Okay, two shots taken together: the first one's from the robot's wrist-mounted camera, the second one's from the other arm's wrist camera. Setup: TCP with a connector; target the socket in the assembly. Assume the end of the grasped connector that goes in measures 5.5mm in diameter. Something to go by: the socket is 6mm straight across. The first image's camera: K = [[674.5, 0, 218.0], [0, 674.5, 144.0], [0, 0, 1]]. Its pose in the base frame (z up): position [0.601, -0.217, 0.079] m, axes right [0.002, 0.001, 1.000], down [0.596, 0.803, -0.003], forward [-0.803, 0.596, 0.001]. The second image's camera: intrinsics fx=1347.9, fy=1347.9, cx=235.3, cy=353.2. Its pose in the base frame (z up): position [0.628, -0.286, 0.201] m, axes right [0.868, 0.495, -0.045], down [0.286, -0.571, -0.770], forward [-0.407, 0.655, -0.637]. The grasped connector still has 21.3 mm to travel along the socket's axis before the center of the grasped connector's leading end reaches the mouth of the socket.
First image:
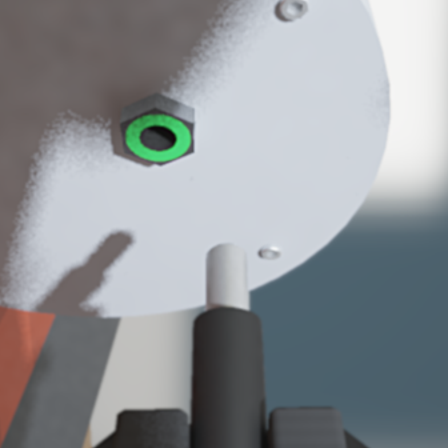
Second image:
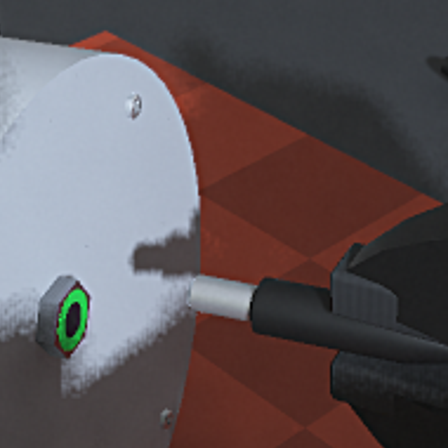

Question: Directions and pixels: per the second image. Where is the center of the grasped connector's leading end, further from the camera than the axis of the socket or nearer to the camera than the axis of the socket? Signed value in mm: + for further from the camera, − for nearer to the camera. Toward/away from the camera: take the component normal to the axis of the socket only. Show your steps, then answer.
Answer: The second image: tip at (192, 291), socket at (72, 320)
The first image: tip at (226, 251), socket at (158, 138)
Let g be the gap along the axis, d the offset away from the second image's camera, and s the offset downward in the second image
s ≈ -8.0 mm
In the second image it looks 16.5 mm out along the axis: 0.91 g + 0.42 d + 0.01 s = 16.5
In the first image it looks 10.4 mm across the axis (right is positive): -0.55 d - 0.83 s = 10.4
Solving: g = 21.4 mm, d = -6.8 mm
So: -6.8
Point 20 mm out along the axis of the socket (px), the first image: (149, 242)
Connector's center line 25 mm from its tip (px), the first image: (228, 441)
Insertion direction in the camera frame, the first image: [0.00, -0.71, 0.70]
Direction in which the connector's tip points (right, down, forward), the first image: [0.00, -0.71, 0.70]
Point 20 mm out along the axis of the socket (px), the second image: (188, 344)
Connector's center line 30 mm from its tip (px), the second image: (385, 329)
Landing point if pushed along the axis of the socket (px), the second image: (65, 266)
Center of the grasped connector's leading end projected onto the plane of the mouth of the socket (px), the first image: (224, 139)
